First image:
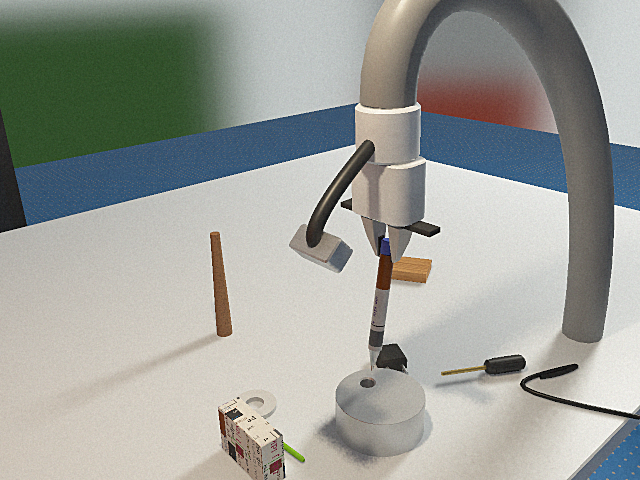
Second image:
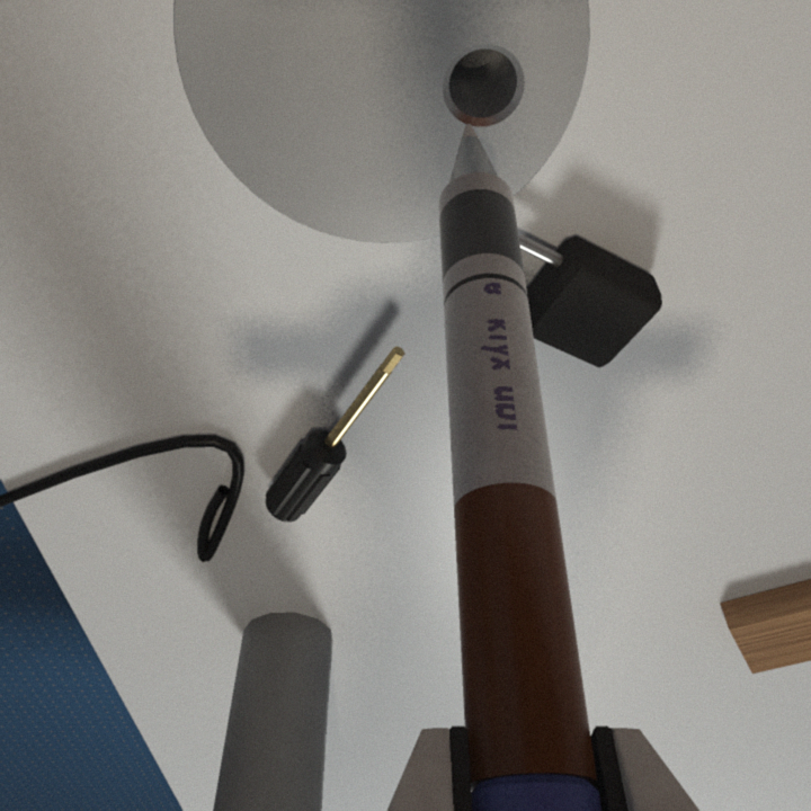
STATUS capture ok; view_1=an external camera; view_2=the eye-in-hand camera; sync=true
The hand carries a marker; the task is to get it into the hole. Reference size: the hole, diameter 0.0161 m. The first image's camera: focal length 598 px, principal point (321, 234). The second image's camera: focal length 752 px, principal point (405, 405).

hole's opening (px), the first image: (367, 382)
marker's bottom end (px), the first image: (371, 370)
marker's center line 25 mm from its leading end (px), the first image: (374, 349)
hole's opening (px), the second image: (483, 86)
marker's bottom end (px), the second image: (468, 126)
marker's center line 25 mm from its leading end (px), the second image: (475, 199)
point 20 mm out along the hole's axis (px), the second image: (490, 122)
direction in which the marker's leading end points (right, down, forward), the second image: [-0.01, -0.80, 0.60]
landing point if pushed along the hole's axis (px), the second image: (464, 97)
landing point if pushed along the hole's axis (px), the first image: (371, 383)

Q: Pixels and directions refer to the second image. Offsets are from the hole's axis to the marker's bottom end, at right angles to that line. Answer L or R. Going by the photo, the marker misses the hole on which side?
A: L

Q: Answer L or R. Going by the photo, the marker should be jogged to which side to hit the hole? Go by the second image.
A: R

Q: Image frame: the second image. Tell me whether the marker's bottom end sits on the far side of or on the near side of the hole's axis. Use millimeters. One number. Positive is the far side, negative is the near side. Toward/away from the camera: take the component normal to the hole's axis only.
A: 1.4

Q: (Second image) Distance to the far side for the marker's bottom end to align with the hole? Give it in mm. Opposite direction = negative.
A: -1.4

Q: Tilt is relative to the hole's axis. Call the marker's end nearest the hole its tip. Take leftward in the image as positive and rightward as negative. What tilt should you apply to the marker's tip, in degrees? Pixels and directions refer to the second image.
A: 2°

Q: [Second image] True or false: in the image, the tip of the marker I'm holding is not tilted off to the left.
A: True

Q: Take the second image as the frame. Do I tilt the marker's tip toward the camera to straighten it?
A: No.

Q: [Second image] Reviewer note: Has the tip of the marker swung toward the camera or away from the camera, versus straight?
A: The tip has swung 9° toward the camera.

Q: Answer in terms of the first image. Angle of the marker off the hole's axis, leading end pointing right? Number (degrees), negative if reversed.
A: -6

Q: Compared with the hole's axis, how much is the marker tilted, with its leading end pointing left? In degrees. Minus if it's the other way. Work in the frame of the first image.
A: 6
